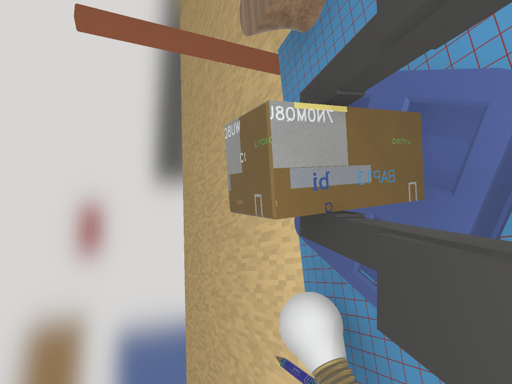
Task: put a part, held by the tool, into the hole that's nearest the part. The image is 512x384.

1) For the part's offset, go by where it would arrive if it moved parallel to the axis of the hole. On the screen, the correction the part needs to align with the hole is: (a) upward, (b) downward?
(a) upward

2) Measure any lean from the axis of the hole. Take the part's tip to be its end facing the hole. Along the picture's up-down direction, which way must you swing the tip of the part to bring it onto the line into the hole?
Downward

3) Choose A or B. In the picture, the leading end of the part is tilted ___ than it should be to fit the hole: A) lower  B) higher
B

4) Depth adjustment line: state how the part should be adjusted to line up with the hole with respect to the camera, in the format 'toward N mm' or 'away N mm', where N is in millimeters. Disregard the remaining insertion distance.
toward 3.0 mm

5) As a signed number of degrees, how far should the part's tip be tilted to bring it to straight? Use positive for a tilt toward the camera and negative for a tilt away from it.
+4.4°

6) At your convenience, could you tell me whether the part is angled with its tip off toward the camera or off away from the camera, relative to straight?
Away

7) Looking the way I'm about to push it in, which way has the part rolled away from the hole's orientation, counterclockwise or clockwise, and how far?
Counterclockwise, 19.8°.
